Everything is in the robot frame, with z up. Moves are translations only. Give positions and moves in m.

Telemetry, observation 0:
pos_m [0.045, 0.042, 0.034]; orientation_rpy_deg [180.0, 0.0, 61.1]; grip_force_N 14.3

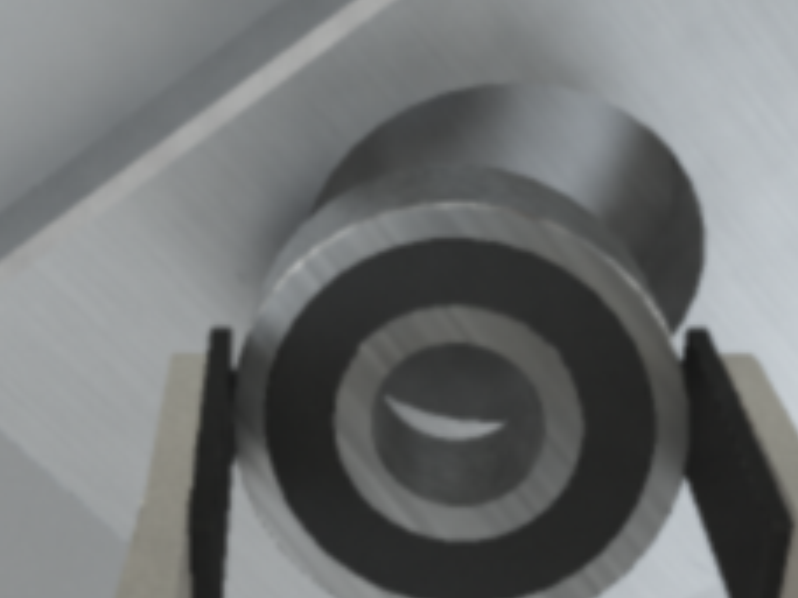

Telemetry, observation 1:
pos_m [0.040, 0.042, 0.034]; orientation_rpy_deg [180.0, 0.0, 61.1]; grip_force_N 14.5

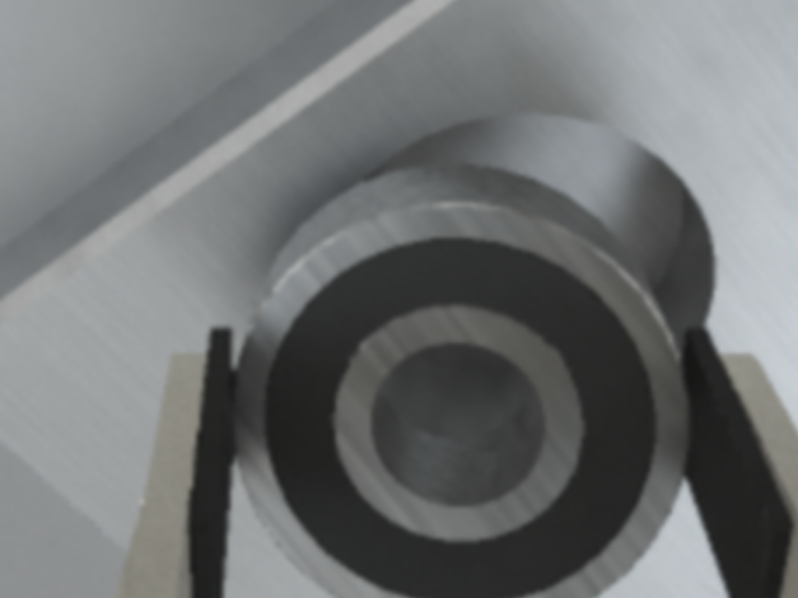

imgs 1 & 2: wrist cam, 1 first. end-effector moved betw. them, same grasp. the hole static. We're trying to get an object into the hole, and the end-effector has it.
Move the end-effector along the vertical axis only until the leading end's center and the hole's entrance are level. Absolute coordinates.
[0.040, 0.042, 0.025]
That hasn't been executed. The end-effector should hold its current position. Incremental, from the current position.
[0.000, 0.000, 0.000]
